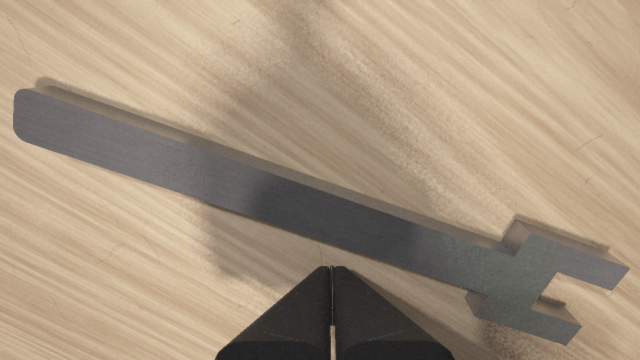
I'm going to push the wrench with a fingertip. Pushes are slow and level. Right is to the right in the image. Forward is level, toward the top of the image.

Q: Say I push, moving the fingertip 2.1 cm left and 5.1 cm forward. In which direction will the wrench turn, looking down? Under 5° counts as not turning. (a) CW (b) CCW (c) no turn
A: a

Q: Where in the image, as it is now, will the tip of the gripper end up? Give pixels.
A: [276, 166]
